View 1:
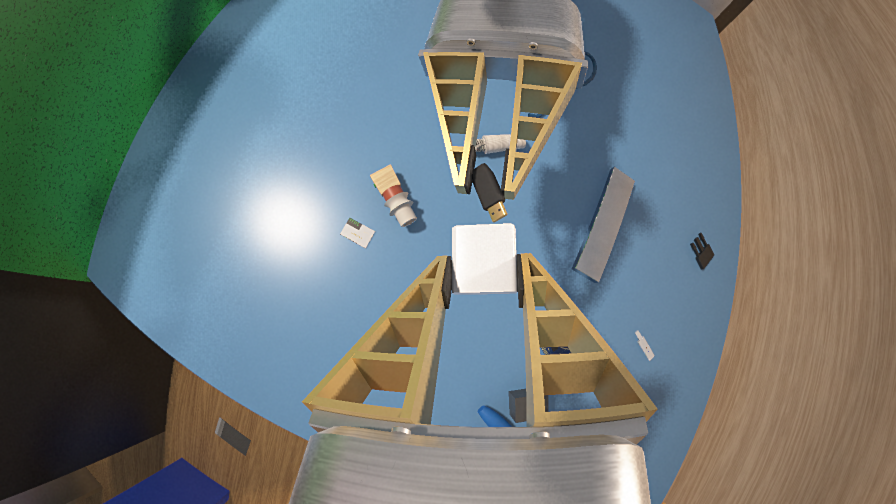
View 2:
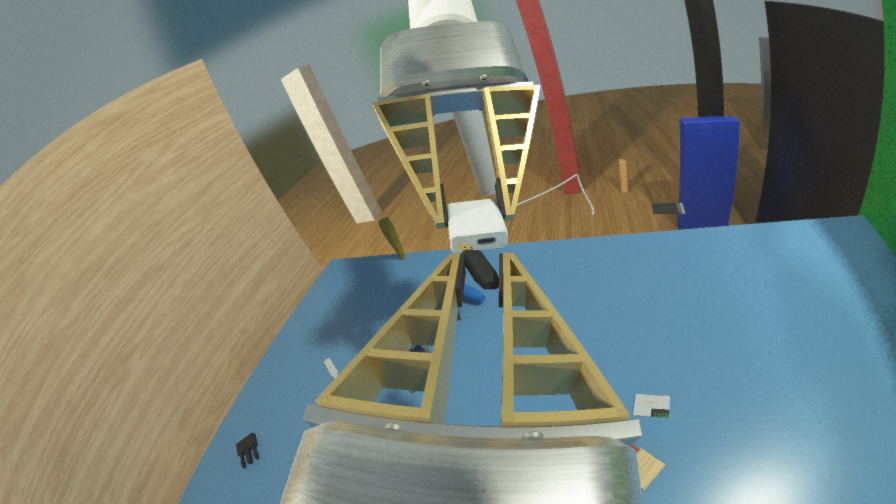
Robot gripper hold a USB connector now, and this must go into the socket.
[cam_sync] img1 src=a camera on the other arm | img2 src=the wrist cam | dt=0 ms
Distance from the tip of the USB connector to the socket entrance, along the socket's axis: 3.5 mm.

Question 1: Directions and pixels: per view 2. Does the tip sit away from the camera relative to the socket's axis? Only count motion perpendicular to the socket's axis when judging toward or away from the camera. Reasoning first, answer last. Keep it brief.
View 2: tip at (464, 245), socket at (486, 241)
View 1: tip at (500, 218), socket at (476, 227)
Let g be the gap along the axis, d the offset away from view 2's camera, and s the offset to the right in view 2
s ≈ -11.0 mm
In view 2 it looks -0.5 mm out along the axis: 0.62 g + 0.78 d + 0.04 s = -0.5
In view 1 it looks 4.1 mm out along the axis: 0.96 g - 0.28 d + 0.01 s = 4.1
Solving: g = 3.5 mm, d = -2.9 mm
Final answer: no
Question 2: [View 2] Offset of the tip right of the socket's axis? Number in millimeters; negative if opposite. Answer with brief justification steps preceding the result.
Tip at (464, 245), socket at (486, 241)
Gap along the axis ≈ 3.5 mm
Pushed straight in, it lands at (463, 241)
Its miss has a component of 22.5 px left
Scale that way ≈ 2.04 px/mm
Offset = 22.5 / 2.04 = 11.0 mm
Final answer: -11.0
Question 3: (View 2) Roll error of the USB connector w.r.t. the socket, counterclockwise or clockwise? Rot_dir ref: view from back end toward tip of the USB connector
clockwise
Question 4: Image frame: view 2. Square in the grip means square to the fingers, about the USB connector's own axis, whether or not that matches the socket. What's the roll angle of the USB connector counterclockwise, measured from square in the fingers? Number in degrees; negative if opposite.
-29
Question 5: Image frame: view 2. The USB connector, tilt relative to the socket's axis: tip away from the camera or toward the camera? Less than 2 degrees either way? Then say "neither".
toward
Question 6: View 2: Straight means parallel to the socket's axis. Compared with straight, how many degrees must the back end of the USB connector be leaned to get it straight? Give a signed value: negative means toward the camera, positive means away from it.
-5°
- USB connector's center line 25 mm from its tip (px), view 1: (481, 174)
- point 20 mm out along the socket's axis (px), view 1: (475, 188)
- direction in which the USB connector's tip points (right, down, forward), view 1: [0.30, 0.90, -0.31]
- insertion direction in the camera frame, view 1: [0.00, 0.98, -0.21]
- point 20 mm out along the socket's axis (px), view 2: (493, 268)
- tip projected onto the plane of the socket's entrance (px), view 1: (500, 225)
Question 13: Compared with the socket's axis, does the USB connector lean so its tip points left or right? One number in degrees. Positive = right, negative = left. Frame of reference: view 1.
18
